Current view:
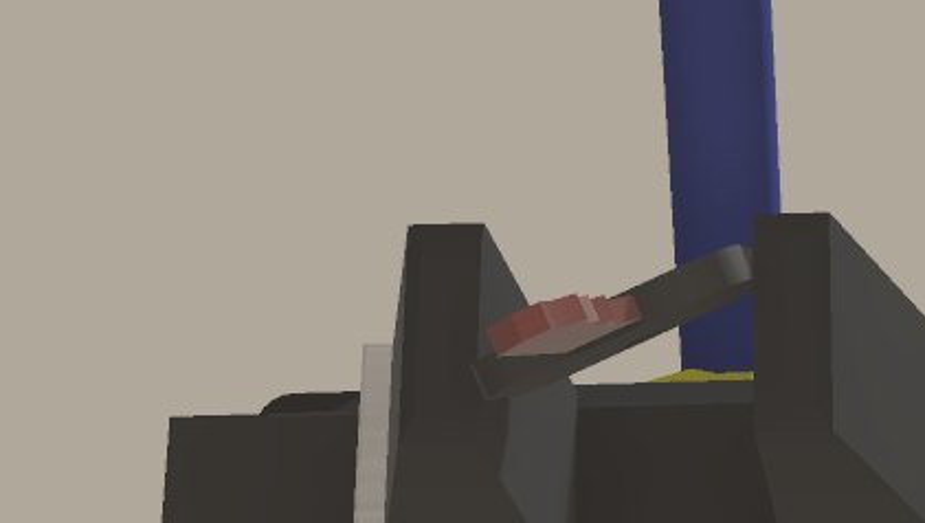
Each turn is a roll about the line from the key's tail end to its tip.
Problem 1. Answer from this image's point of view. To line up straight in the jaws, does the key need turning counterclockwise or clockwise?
Clockwise
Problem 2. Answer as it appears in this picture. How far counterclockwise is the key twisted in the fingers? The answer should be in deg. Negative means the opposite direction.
+23
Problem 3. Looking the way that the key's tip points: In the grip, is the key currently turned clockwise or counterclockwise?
Clockwise
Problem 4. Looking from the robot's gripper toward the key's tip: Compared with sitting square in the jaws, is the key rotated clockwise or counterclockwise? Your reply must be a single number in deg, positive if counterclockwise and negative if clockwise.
-23
